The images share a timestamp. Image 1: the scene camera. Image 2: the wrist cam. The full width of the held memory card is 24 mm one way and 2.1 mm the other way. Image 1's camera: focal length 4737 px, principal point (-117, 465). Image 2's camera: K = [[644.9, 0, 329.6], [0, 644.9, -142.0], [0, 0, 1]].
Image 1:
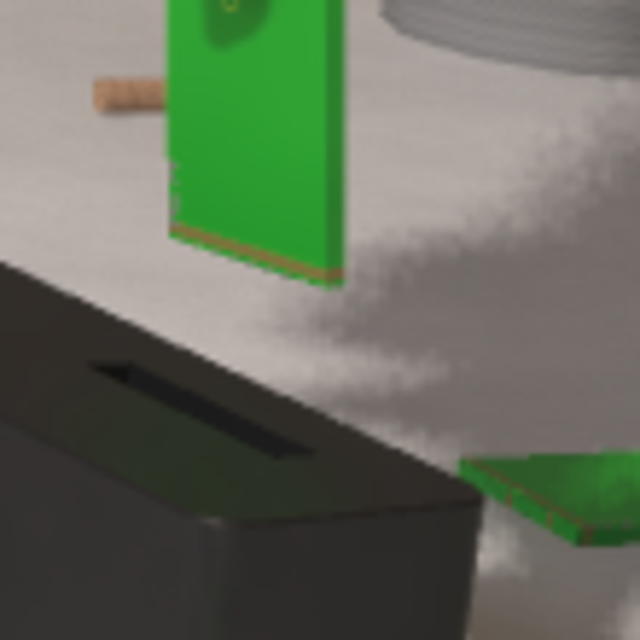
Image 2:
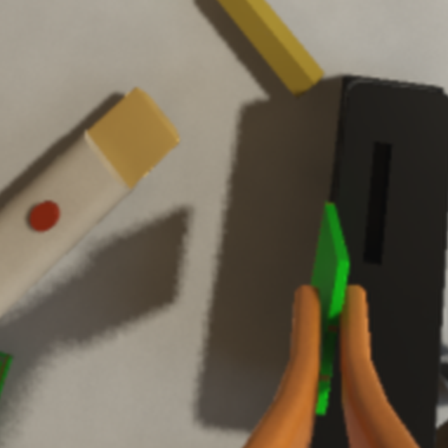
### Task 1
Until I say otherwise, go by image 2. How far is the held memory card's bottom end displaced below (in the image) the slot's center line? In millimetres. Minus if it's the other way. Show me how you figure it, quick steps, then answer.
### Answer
Leading end at (319, 259), slot at (377, 201)
Gap along the axis ≈ 8.3 mm
Pushed straight in, it lands at (319, 249)
Its miss has a component of 47.4 px down in the image
Scale that way ≈ 4.73 px/mm
Offset = 47.4 / 4.73 = 10.0 mm
Final answer: 10.0
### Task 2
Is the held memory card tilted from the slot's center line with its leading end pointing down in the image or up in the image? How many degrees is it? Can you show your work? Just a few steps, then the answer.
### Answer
Leading end at (319, 259)
30 mm back along its center line: (330, 330)
If it were straight, that would be at (318, 311)
The difference has a component of 19.4 px down in the image
At about 6.55 px/mm, that's 19.4 / 6.55 = 3.0 mm
Its back end leans asin(3.0 / 30) = 6° that way, so its leading end points up in the image
Final answer: up, 6°
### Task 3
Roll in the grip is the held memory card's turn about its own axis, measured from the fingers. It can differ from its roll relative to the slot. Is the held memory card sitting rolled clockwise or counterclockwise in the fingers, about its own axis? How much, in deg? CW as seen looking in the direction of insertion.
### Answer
clockwise, 11°
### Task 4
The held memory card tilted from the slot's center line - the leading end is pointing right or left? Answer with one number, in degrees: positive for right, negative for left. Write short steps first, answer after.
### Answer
Leading end at (319, 259)
30 mm back along its center line: (330, 330)
If it were straight, that would be at (318, 311)
The difference has a component of 12.1 px right
At about 5.62 px/mm, that's 12.1 / 5.62 = 2.2 mm
Its back end leans asin(2.2 / 30) = 4° that way, so its leading end points left
Final answer: -4
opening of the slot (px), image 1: (200, 408)
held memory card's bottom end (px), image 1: (255, 262)
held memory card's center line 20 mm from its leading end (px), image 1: (254, 21)
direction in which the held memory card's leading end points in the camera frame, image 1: [0.03, 0.97, 0.25]
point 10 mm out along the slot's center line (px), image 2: (381, 211)
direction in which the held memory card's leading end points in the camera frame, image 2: [-0.08, 0.19, 0.98]
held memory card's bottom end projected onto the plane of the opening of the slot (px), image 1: (243, 359)
